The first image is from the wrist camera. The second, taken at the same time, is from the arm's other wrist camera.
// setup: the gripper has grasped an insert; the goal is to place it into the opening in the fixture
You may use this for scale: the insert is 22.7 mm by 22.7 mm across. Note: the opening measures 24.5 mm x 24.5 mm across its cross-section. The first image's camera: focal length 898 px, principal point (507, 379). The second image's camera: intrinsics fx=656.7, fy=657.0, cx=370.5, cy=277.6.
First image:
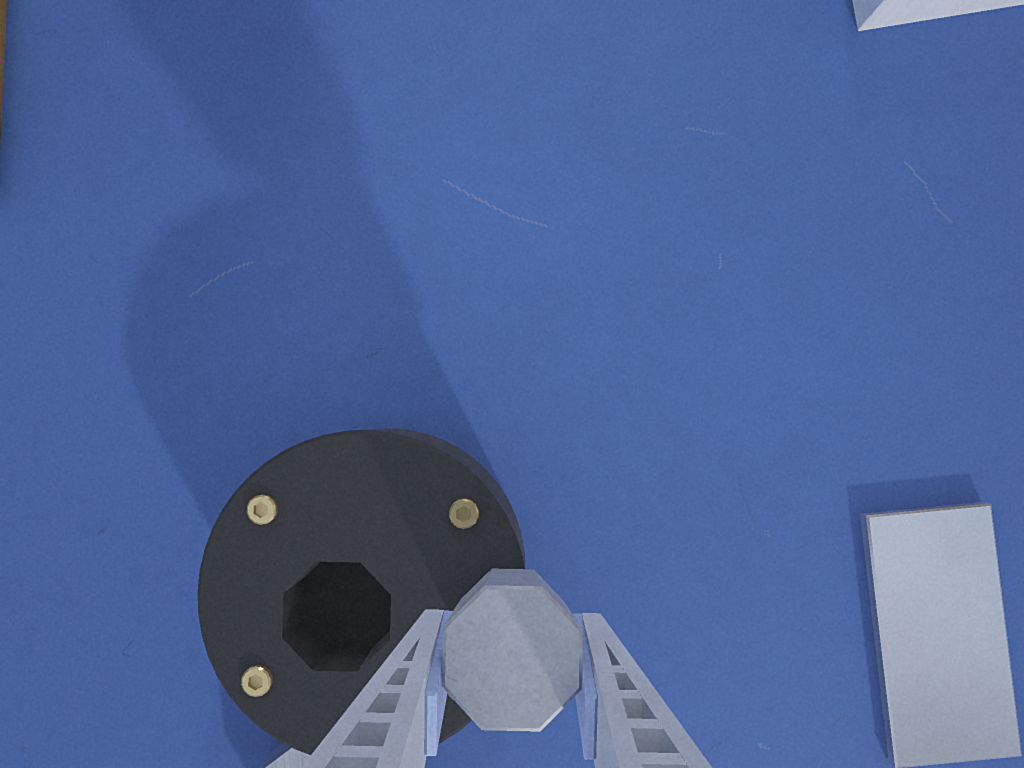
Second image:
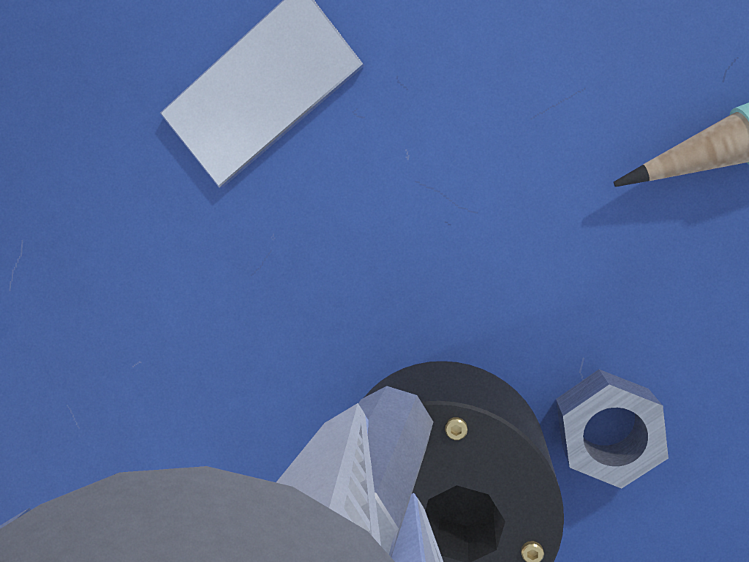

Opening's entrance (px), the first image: (336, 616)
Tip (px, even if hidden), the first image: (511, 620)
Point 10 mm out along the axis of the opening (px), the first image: (327, 626)
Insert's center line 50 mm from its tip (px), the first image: (512, 653)
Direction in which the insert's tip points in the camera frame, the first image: [0.00, 0.16, 0.99]
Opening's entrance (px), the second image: (462, 524)
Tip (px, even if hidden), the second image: (393, 423)
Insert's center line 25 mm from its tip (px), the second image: (375, 463)
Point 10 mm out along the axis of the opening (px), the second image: (462, 542)
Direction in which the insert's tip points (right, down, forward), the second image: [0.23, -0.22, 0.95]
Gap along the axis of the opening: 3.2 mm
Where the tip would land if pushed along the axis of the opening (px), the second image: (394, 419)
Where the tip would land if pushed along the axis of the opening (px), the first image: (512, 617)

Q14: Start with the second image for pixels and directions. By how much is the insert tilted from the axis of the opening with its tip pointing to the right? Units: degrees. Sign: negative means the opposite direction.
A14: 5

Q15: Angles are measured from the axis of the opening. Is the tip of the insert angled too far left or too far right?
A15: Too far right

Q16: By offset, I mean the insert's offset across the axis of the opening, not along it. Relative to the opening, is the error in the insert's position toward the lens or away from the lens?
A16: Toward the lens

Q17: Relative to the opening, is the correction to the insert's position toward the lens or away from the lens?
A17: Away from the lens

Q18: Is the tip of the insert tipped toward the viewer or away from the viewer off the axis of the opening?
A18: Toward

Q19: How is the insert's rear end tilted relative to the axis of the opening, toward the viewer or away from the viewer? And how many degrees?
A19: Away, 4 deg

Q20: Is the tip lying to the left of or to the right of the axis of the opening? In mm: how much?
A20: Left, 24.1 mm

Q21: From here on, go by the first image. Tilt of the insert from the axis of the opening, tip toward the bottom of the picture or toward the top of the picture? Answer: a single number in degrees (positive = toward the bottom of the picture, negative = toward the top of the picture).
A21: 7

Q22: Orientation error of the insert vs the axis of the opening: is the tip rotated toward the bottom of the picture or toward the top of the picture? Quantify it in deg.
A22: Down, 7 deg
